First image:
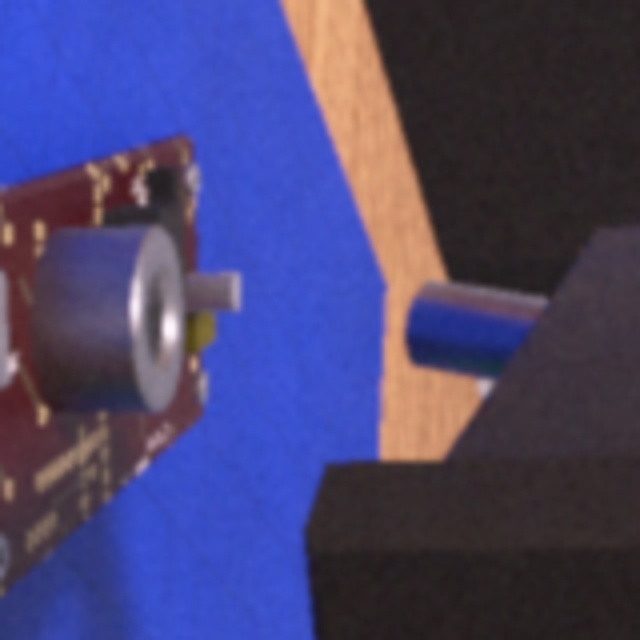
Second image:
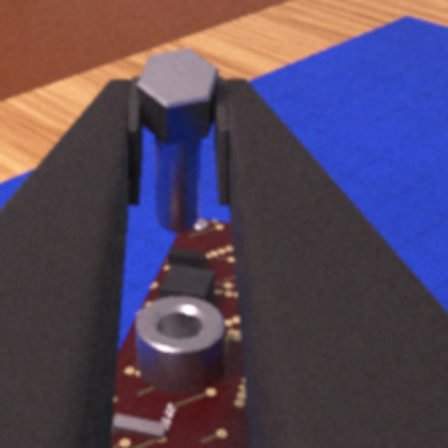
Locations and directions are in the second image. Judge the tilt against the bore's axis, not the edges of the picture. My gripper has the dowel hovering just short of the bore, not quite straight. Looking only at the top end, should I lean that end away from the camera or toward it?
Away from the camera.
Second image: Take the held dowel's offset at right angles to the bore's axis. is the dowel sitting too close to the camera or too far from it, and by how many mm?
too close to the camera, 3 mm
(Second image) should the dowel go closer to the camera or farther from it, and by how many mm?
farther from the camera, 3 mm
